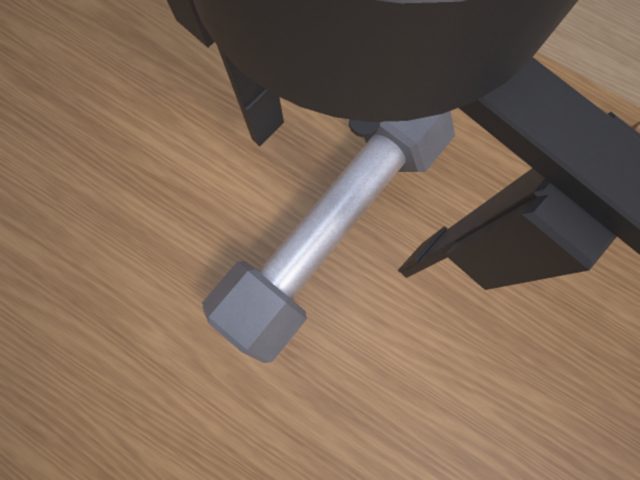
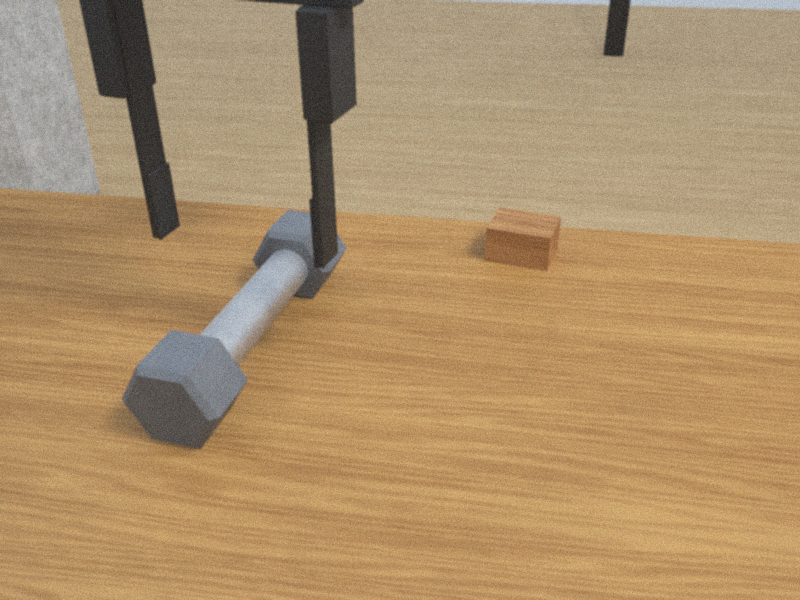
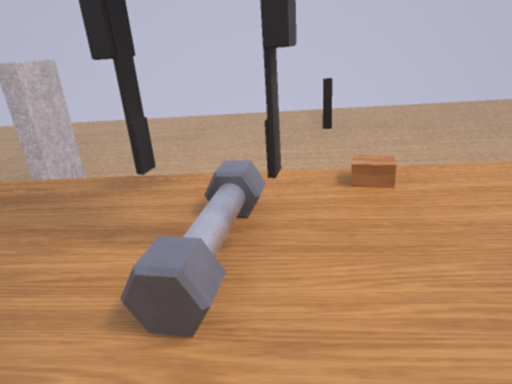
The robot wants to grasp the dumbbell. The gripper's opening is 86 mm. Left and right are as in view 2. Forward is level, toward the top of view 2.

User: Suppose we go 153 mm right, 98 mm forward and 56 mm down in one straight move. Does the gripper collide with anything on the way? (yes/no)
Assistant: yes
